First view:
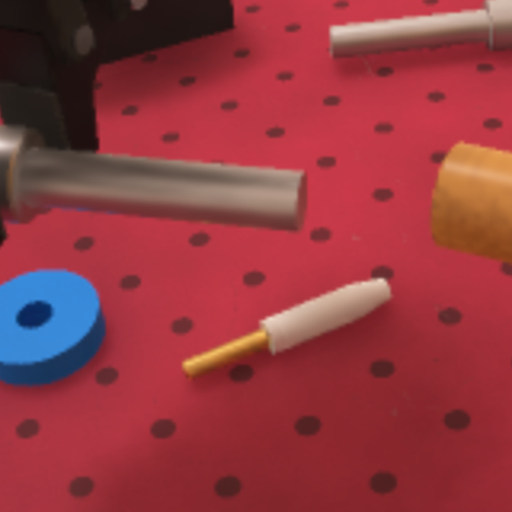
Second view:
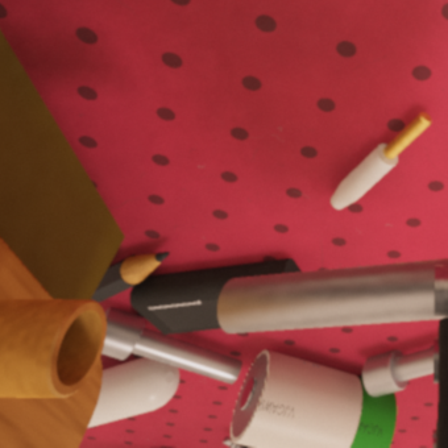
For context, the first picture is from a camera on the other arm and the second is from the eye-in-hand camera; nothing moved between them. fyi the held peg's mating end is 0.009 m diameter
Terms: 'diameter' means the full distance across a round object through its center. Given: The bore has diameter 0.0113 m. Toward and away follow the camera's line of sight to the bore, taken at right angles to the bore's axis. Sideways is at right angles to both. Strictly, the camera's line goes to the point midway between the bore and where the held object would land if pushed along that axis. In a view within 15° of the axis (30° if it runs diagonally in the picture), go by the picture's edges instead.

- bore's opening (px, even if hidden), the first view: (449, 194)
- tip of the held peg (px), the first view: (302, 201)
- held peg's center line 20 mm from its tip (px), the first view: (173, 189)
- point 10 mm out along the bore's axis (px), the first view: (382, 179)
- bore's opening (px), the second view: (80, 346)
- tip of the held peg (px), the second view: (233, 305)
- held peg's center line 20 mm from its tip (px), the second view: (336, 296)
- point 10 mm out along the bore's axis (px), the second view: (140, 347)
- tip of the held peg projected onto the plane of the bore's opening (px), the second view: (103, 303)
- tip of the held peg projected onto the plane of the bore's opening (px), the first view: (449, 236)
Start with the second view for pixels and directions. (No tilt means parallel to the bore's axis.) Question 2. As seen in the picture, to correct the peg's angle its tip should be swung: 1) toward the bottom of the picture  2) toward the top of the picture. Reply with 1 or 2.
2
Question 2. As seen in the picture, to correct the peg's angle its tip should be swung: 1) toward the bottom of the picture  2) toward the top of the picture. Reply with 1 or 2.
2
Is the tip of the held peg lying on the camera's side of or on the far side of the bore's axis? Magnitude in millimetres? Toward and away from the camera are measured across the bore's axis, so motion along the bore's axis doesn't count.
3.1 mm to the far side
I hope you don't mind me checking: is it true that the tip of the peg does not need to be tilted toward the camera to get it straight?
No
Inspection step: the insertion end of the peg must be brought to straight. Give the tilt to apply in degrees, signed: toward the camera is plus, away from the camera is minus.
16°
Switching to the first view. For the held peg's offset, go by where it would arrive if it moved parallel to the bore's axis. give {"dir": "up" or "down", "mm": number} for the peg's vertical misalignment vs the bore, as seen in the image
{"dir": "down", "mm": 5.7}
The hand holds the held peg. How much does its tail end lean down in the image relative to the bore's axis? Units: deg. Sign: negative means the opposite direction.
8
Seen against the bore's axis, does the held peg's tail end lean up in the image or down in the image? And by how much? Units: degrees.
8° down
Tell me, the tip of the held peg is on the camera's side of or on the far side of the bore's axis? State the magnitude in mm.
4.7 mm to the far side
